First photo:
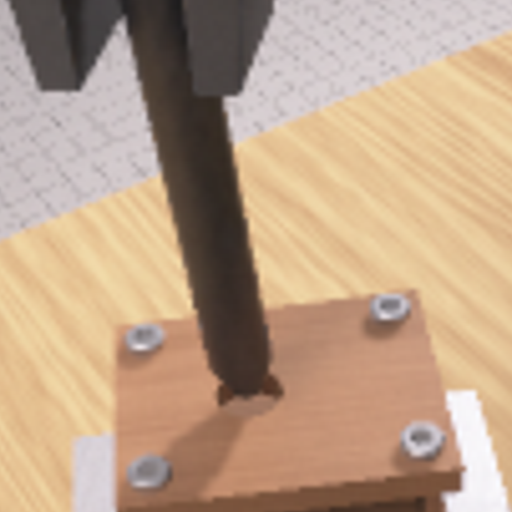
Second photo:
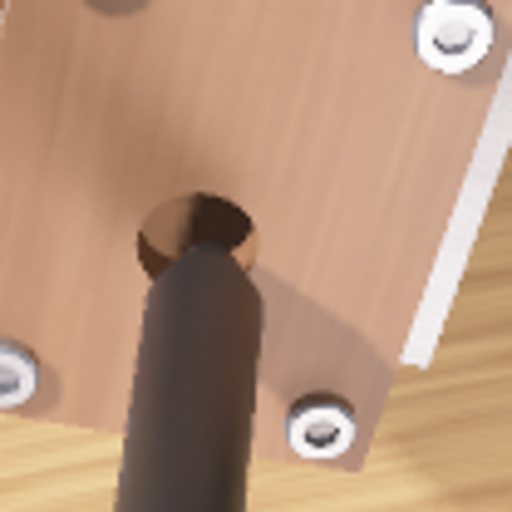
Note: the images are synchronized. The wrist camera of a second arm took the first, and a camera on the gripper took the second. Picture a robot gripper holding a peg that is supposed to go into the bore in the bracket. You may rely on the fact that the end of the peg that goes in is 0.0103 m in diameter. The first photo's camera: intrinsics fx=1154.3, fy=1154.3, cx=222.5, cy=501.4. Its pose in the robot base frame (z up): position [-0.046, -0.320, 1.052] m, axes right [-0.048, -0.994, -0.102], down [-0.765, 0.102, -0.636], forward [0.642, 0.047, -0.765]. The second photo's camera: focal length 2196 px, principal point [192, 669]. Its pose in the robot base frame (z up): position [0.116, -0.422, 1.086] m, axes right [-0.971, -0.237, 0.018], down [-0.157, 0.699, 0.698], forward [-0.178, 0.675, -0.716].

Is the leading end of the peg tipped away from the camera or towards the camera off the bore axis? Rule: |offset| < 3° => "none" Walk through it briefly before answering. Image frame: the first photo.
Leading end at [246, 389]
50 mm back along its center line: [182, 95]
If it were straight, that would be at [212, 107]
The difference has a component of 17.9 px away from the camera
At about 4.25 px/mm, that's 17.9 / 4.25 = 4.2 mm
Its tail end leans asin(4.2 / 50) = 5° that way, so its leading end points towards the camera
So: Towards
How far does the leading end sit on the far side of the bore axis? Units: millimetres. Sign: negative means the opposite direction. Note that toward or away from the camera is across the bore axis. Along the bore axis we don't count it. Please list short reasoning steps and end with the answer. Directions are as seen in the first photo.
The first photo: leading end at [246, 389], bore at [249, 393]
The second photo: leading end at [209, 265], bore at [197, 246]
Let g be the gap along the axis, d the offset away from the first photo's camera, and s the offset to the right in the first photo
s ≈ -0.4 mm
In the first photo it looks 0.7 mm out along the axis: 0.71 g + 0.7 d = 0.7
In the second photo it looks 1.0 mm across the axis (right is positive): -0.97 d + 0.25 s = 1.0
Solving: g = 2.1 mm, d = -1.1 mm
So: -1.1
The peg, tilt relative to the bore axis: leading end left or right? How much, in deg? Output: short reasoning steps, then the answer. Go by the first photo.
Leading end at [246, 389]
50 mm back along its center line: [182, 95]
If it were straight, that would be at [212, 107]
The difference has a component of 28.2 px left
At about 7.85 px/mm, that's 28.2 / 7.85 = 3.6 mm
Its tail end leans asin(3.6 / 50) = 4° that way, so its leading end points right
So: 4° right
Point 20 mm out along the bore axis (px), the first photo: [238, 297]
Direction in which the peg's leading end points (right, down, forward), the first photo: [0.18, 0.69, 0.70]
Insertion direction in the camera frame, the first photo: [0.10, 0.64, 0.76]
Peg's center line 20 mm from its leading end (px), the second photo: [191, 413]
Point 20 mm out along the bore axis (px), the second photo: [202, 382]
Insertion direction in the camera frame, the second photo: [-0.02, -0.70, 0.72]
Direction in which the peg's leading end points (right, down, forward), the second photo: [0.08, -0.73, 0.68]
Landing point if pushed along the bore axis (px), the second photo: [209, 251]
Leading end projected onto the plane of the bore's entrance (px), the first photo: [247, 398]
